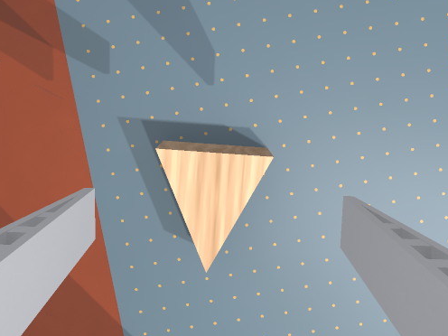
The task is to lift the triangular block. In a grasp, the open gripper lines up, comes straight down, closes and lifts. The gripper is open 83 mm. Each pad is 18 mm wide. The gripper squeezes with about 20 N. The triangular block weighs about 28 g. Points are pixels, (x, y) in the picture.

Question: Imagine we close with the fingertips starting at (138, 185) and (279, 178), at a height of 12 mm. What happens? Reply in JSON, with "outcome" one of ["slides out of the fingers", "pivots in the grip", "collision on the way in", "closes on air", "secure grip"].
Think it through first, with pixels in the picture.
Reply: Way in: clear.
The fingers overlap it by 8 mm from their tips.
Width at the pads: 55 mm
Once gripped, the pads press on it about 25° from head-on.
Weight: about 28 g
Center of mass: (212, 186), 5 mm horizontally from the middle of where it's gripped
The pads can hold that.
Answer: {"outcome": "secure grip"}
